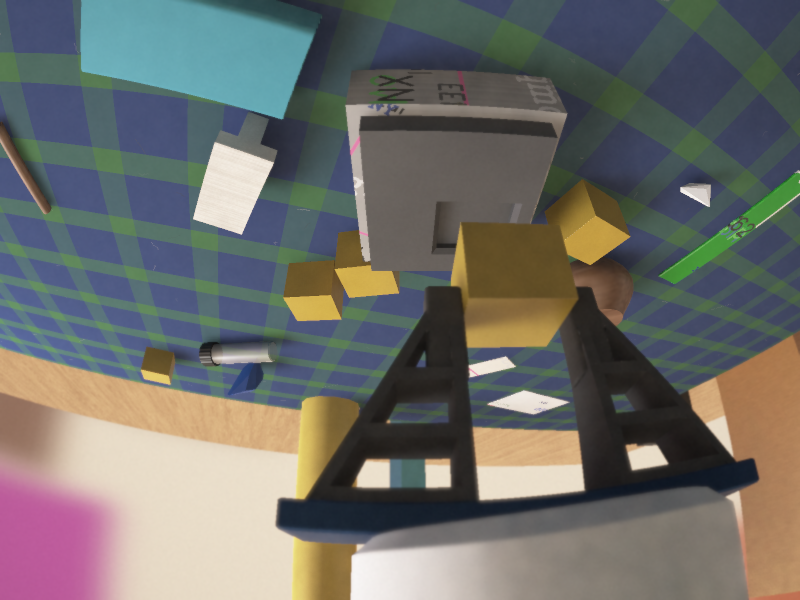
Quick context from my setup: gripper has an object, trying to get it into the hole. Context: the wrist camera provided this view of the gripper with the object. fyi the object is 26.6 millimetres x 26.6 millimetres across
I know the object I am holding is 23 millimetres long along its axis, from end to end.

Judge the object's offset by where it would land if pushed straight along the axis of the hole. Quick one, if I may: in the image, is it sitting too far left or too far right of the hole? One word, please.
right
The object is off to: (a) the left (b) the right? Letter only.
b
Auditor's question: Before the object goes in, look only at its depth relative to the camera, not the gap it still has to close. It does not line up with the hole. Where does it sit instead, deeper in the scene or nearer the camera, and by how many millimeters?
Nearer the camera, 32 mm
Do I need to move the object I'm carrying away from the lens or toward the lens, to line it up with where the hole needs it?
I need to move it away from the lens.
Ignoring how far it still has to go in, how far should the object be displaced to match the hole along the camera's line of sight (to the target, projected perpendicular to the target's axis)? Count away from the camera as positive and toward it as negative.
+32 mm
